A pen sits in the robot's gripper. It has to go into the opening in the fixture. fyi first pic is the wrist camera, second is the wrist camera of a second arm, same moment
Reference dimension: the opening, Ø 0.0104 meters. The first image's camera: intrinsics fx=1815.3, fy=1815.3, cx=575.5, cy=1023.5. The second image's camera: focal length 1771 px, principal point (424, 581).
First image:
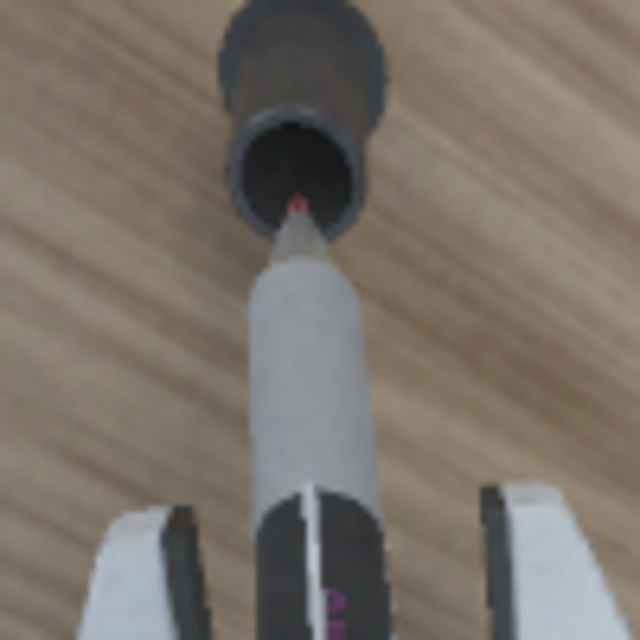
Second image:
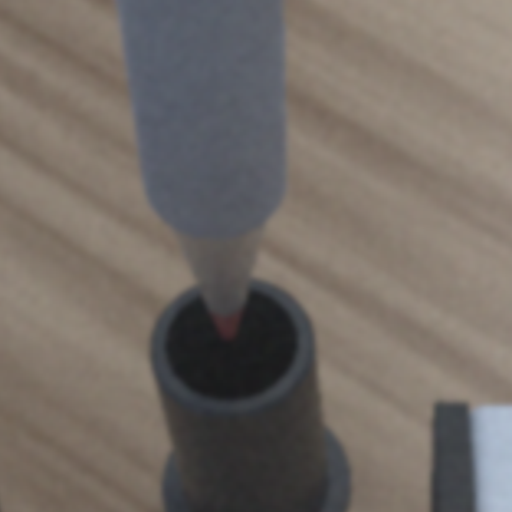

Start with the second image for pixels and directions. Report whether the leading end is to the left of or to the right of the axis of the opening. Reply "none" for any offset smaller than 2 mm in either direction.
none
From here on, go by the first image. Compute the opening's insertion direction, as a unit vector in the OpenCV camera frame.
[-0.07, -0.75, 0.66]
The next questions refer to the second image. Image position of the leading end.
(228, 333)
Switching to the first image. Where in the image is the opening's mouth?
(296, 180)
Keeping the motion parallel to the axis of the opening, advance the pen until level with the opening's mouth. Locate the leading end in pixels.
(297, 188)
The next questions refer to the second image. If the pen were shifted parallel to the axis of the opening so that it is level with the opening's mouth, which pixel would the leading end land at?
(231, 351)
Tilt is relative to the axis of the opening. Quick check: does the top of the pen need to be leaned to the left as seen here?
Yes.
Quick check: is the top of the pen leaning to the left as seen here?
No.
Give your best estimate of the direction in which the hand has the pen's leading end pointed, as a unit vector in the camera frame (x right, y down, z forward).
[-0.06, 0.39, 0.92]
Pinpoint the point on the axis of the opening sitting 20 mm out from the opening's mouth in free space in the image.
(202, 180)
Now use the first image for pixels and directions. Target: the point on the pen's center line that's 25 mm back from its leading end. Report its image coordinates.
(306, 346)
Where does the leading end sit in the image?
(297, 200)
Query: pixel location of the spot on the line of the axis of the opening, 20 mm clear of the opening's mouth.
(289, 286)
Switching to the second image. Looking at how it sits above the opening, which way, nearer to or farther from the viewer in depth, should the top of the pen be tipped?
Away from the viewer
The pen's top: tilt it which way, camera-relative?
Away from the camera.
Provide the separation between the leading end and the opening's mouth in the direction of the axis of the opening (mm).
2.4
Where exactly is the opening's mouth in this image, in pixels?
(231, 342)
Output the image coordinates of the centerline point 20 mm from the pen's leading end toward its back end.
(215, 175)
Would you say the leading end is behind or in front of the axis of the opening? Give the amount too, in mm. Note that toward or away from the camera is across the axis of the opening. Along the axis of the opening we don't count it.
0.7 mm in front
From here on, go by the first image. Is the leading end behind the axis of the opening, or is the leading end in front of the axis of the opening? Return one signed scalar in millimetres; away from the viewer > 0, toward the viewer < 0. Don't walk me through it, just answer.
0.7
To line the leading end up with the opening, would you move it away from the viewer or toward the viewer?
Toward
